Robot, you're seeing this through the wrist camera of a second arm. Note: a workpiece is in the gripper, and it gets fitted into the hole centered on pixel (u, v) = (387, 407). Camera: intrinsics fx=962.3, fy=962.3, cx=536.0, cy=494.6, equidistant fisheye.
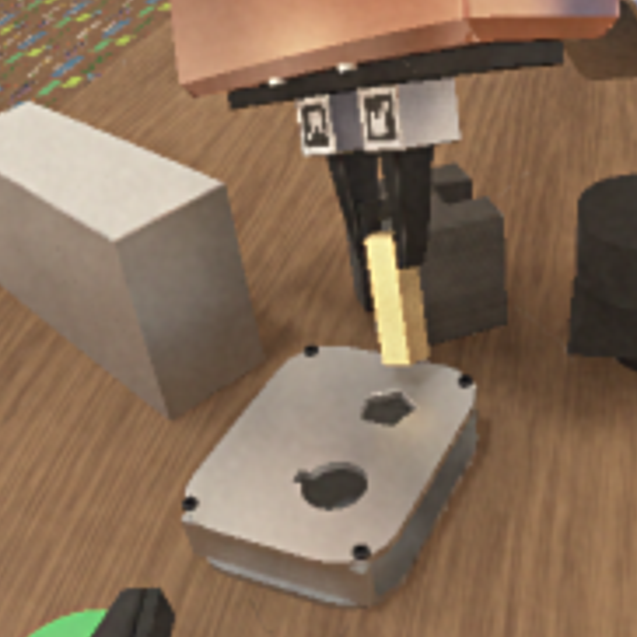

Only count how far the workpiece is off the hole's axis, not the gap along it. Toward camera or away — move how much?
12.0 mm toward the camera.

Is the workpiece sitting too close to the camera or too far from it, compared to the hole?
Too far

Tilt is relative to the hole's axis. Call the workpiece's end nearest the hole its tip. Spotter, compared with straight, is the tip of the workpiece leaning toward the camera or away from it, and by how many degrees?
Toward the camera, 21°

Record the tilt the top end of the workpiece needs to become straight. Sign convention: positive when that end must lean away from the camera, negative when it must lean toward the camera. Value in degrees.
-21°

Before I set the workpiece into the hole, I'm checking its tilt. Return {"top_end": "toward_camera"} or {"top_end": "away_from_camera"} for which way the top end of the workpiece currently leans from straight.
{"top_end": "away_from_camera"}

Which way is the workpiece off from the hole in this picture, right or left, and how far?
Right, 6.8 mm

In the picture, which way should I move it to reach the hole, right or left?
left
